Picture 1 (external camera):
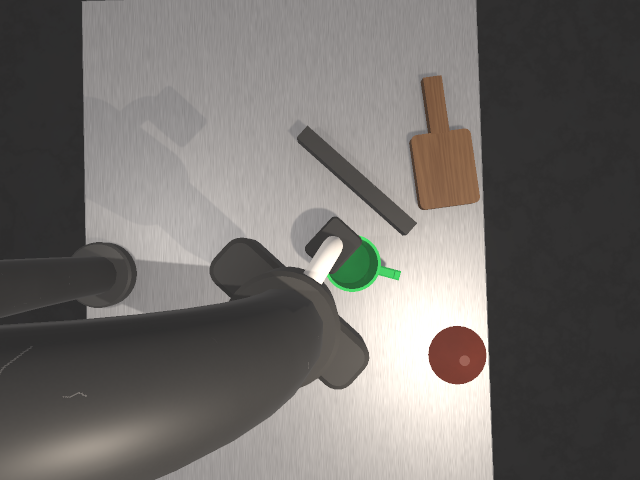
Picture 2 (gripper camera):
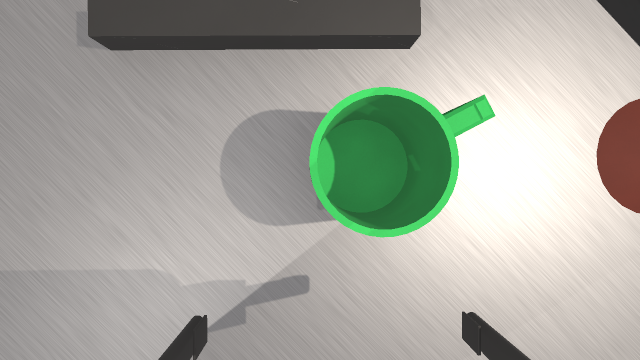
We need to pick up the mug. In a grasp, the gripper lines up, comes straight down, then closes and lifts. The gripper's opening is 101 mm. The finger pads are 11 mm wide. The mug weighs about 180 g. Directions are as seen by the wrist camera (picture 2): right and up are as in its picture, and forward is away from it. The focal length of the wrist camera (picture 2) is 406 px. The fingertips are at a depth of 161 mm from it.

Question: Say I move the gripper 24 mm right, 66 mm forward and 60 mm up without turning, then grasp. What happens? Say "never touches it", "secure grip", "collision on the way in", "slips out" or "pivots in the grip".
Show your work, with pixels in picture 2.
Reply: Open fingertips: [283, 177] and [463, 176]
Their height above the table: 45 mm
Way in: clear.
The fingers overlap it by 42 mm from their tips.
Width at the pads: 67 mm
Once gripped, the pads press on it head-on.
Weight: about 180 g
Center of mass: [378, 159], 11 mm horizontally from the middle of where it's gripped
The pads can hold that.
Answer: secure grip

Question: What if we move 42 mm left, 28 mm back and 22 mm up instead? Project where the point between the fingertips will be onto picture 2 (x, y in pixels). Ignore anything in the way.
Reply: [211, 289]

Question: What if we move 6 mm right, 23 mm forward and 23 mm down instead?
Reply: [346, 359]

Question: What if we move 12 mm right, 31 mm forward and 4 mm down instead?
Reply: [357, 311]

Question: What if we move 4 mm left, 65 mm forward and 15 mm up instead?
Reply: [324, 257]

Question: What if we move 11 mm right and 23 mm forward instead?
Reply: [358, 307]

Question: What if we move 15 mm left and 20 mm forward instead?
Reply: [299, 310]

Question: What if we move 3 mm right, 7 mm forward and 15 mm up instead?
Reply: [341, 284]
